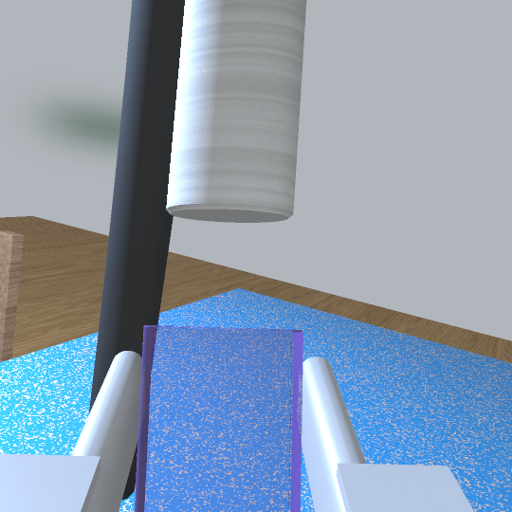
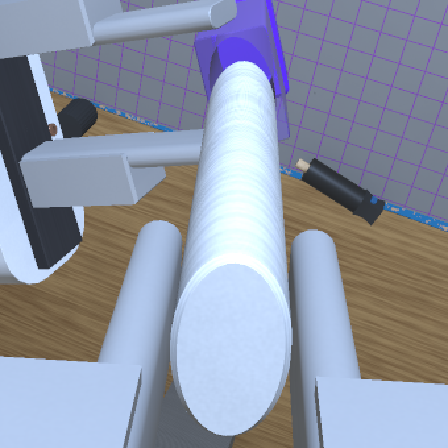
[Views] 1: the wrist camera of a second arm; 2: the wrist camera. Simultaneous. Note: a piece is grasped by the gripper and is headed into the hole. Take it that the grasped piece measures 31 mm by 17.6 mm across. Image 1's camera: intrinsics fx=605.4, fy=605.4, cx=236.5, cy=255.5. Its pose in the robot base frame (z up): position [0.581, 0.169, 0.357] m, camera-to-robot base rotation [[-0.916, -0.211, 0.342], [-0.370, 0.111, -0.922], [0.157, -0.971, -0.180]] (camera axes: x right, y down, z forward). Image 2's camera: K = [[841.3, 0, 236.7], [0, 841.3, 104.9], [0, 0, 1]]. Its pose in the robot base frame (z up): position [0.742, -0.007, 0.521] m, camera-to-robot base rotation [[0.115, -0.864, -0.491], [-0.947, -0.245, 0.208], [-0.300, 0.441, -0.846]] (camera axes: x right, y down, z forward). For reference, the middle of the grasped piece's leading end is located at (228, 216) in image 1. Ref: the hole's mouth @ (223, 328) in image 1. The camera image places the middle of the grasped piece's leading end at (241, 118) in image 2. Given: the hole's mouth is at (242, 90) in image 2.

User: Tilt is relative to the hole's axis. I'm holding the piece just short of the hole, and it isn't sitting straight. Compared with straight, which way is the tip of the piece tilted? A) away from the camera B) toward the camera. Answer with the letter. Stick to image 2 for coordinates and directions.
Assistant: B
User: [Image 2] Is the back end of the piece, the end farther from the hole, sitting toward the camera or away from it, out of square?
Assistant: Away from it
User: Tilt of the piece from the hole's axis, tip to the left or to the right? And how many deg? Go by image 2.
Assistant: 0°
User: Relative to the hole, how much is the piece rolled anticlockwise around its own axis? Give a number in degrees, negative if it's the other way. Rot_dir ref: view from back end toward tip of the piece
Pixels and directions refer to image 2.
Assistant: -16
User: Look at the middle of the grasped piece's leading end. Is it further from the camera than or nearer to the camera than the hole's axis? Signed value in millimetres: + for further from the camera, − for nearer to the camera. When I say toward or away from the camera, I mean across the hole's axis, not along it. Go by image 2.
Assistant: 0.2
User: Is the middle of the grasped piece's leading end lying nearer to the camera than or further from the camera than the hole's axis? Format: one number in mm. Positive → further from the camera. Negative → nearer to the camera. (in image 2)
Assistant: 0.2
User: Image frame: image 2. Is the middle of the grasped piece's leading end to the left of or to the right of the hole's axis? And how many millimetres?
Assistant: 0.2 mm right
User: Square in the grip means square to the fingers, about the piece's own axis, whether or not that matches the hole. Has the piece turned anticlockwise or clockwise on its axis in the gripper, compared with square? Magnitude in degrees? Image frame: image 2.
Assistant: 0°
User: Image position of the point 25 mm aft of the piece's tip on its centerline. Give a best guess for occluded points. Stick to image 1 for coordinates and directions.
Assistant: (236, 115)
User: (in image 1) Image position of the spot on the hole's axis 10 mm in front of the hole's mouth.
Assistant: (225, 285)
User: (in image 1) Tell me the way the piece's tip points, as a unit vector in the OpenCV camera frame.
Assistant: [-0.07, 0.99, -0.13]
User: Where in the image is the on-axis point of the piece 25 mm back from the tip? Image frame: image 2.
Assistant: (239, 154)
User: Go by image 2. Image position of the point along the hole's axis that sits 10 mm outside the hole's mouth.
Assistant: (241, 99)
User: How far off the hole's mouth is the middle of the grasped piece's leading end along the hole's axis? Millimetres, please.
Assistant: 26.4 mm
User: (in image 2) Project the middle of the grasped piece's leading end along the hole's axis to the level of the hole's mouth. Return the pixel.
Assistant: (243, 90)
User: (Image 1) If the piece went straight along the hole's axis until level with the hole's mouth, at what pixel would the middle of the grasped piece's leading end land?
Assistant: (224, 328)
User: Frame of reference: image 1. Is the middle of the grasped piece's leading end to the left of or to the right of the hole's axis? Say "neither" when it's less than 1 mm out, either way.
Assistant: neither
